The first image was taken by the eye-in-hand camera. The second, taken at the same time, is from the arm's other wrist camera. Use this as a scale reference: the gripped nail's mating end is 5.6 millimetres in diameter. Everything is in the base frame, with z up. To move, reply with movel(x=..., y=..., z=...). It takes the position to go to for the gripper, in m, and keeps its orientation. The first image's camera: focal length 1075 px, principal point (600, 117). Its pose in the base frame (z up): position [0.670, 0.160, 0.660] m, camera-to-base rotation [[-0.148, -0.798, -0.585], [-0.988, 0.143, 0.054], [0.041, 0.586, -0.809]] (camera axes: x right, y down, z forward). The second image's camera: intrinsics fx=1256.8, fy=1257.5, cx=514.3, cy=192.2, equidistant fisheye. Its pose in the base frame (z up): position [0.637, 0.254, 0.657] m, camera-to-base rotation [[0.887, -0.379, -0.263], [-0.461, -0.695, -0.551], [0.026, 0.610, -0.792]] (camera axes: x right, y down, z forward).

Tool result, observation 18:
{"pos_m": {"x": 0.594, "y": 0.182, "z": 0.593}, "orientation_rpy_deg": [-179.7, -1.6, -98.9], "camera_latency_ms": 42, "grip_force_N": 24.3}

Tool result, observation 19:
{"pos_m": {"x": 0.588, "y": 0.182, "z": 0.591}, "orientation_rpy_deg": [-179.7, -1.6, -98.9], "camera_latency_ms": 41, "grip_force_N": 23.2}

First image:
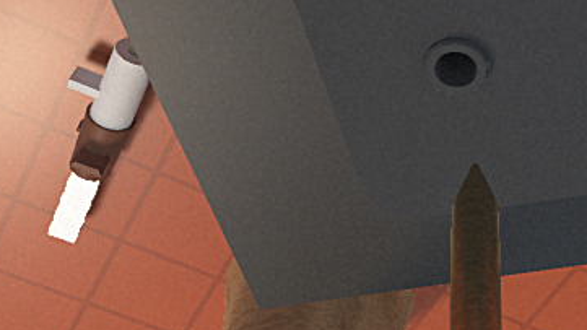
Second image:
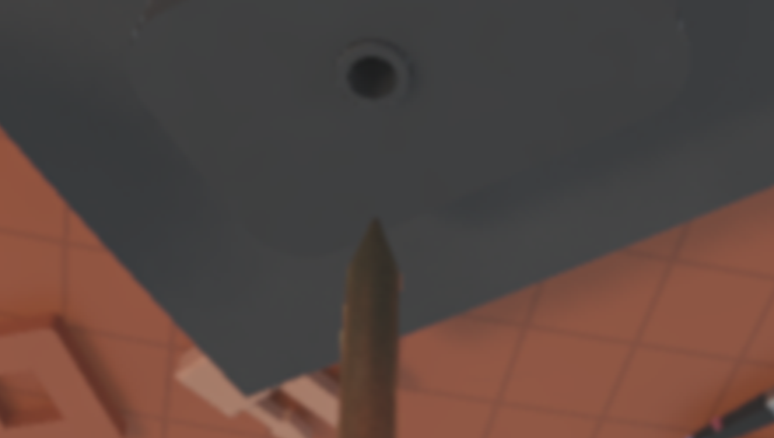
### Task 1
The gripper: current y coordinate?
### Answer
0.182
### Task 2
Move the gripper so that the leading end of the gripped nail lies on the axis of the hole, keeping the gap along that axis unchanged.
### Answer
movel(x=0.588, y=0.186, z=0.591)
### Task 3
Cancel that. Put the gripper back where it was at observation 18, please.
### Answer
movel(x=0.594, y=0.182, z=0.593)
